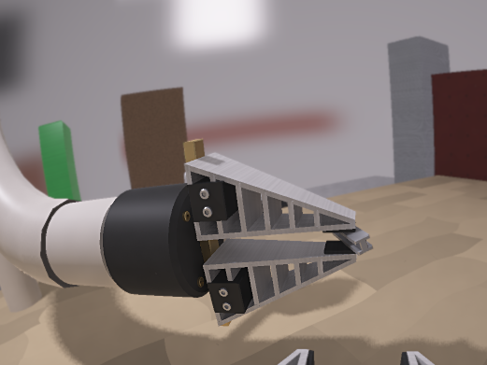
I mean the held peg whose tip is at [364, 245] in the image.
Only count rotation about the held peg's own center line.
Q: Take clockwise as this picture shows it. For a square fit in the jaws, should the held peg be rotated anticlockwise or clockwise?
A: Clockwise
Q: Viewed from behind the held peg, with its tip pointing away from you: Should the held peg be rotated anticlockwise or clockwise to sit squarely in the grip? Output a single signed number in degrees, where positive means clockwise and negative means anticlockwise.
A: -15
